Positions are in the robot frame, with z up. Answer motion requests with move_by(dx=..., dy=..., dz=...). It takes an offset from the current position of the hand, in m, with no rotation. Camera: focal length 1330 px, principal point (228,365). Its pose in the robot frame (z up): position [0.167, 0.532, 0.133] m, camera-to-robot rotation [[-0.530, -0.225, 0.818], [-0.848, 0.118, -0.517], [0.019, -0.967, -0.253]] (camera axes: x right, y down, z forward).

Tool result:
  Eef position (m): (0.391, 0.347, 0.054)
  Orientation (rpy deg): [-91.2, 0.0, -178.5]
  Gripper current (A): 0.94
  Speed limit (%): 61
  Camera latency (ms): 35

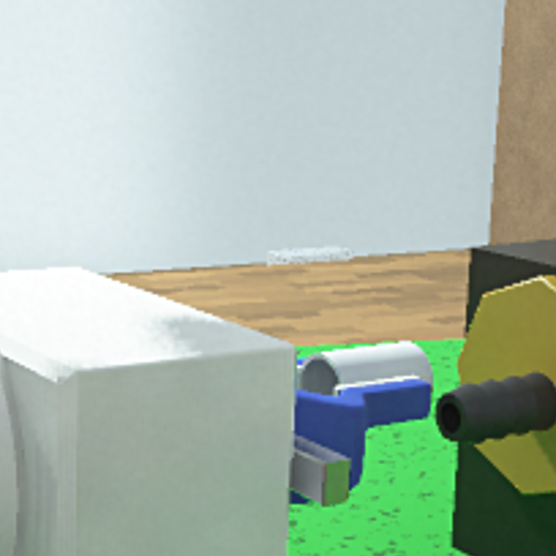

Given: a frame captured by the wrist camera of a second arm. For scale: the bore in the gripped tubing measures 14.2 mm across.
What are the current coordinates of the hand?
(0.391, 0.347, 0.054)

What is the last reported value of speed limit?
61%

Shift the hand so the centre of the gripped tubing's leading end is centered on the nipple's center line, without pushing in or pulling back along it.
move_by(dx=-0.013, dy=0.000, dz=-0.006)

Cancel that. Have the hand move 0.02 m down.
move_by(dx=0.000, dy=0.000, dz=-0.020)
